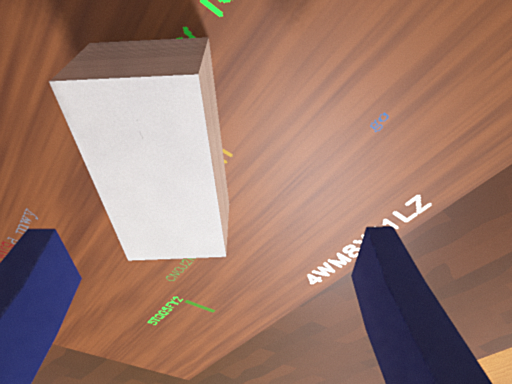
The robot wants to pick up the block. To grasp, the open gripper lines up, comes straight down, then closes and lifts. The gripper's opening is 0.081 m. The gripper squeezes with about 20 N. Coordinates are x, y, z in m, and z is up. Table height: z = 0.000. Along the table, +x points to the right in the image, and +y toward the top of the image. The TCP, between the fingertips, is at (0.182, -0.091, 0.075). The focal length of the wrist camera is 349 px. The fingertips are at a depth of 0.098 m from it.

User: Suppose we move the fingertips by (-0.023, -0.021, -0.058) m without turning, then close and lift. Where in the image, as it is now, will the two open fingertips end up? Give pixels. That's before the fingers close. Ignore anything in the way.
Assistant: (83, 183) and (266, 182)

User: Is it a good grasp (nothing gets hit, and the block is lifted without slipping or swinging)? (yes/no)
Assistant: yes

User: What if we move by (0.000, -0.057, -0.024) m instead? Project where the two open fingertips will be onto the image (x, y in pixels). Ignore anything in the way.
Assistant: (136, 294) and (320, 292)
